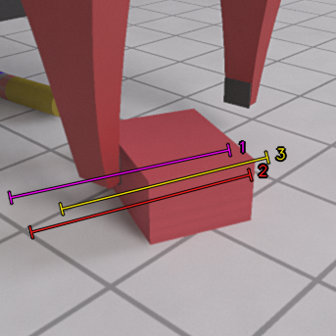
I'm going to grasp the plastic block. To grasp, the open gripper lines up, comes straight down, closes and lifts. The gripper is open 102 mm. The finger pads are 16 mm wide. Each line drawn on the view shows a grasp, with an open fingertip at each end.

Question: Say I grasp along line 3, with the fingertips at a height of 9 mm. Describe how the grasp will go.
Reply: It's held firmly, and lifts cleanly.
